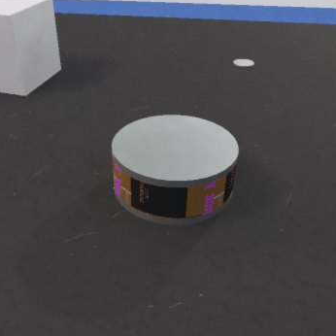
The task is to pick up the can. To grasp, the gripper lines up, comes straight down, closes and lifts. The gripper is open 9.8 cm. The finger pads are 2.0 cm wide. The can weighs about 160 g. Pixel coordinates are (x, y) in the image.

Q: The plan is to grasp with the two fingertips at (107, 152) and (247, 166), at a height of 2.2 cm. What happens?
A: It's held firmly, and lifts cleanly.
